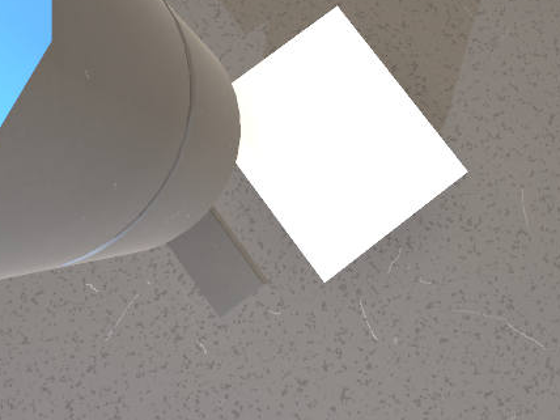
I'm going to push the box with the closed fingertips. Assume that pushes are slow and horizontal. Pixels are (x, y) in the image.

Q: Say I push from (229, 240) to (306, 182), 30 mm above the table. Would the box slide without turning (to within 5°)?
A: Yes
